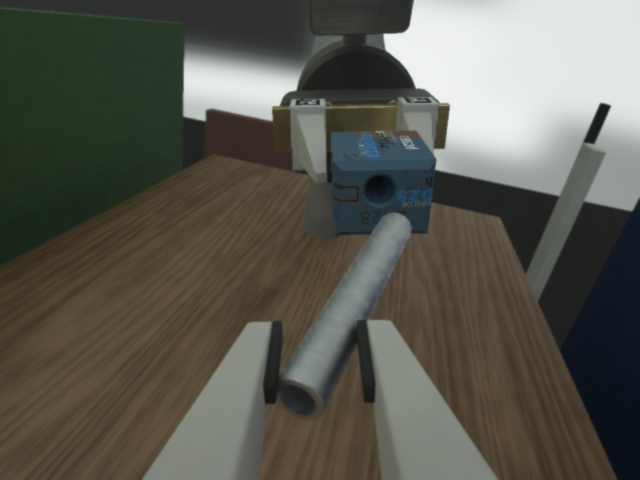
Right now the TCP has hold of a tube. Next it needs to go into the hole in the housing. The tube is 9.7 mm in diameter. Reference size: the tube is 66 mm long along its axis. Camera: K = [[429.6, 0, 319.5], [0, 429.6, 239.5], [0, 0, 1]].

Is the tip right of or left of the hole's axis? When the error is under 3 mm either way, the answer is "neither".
neither

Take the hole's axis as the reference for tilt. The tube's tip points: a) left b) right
b

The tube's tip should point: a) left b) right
a

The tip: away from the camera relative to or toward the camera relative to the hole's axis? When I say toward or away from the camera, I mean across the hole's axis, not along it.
Away

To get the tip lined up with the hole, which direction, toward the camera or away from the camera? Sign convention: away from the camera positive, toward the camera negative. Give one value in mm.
-2.6

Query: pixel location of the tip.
(394, 227)

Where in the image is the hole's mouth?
(380, 191)

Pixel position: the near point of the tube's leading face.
(391, 212)

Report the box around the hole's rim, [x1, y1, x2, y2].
[364, 177, 395, 205]

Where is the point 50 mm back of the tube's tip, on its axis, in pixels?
(332, 339)

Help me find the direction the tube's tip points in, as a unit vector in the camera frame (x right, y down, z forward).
[0.39, -0.46, 0.80]

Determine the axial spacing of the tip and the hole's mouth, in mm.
21.7 mm

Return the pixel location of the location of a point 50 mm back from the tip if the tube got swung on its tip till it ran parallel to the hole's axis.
(435, 353)

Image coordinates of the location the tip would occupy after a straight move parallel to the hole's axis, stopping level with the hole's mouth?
(384, 197)
